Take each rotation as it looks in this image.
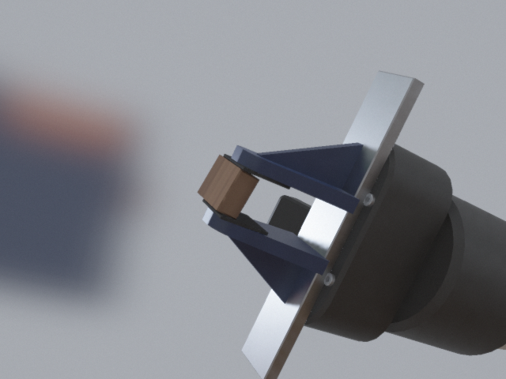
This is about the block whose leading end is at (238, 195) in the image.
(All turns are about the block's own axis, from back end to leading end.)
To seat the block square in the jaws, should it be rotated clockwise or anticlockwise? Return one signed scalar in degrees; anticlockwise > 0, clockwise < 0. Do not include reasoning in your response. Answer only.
6

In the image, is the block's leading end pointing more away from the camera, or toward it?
Toward
